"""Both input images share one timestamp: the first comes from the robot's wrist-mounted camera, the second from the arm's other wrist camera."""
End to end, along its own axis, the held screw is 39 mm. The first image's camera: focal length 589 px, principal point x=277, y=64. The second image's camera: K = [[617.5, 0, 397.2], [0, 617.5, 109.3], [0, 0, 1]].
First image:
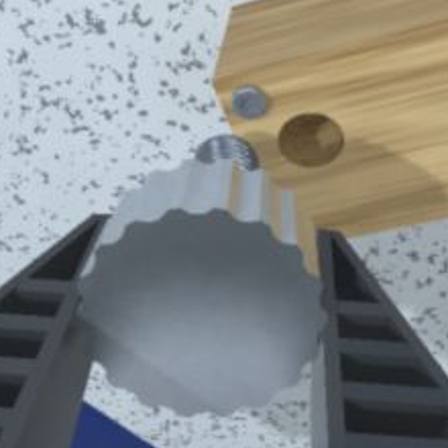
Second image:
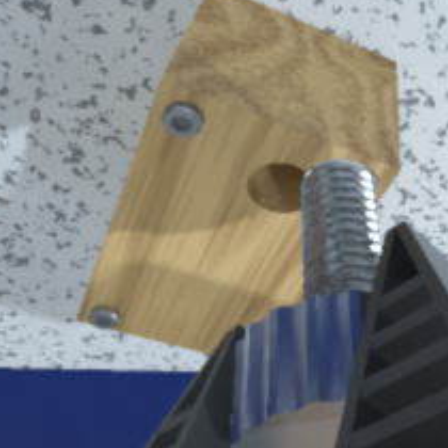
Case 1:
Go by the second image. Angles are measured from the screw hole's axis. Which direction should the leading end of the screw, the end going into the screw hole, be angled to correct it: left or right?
right
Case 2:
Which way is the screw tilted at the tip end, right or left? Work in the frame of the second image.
Left
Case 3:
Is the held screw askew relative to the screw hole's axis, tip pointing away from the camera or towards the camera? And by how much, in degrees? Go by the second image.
8° towards
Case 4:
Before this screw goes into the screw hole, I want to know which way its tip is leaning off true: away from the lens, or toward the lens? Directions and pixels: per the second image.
Toward the lens
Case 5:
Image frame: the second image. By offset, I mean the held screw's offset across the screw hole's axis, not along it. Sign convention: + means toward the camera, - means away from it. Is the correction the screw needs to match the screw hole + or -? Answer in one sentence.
The correction is -.
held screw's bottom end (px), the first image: x=227, y=163
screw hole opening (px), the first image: x=311, y=141
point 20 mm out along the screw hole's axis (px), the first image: x=313, y=212
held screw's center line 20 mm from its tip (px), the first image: x=216, y=225
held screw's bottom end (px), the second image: x=337, y=180
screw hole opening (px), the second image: x=281, y=188
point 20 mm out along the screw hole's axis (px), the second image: x=265, y=277
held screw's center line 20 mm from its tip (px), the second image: x=344, y=292
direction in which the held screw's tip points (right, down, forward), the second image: [-0.12, -0.71, 0.70]
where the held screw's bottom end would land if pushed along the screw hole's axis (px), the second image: x=340, y=146
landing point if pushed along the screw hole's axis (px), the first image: x=232, y=135
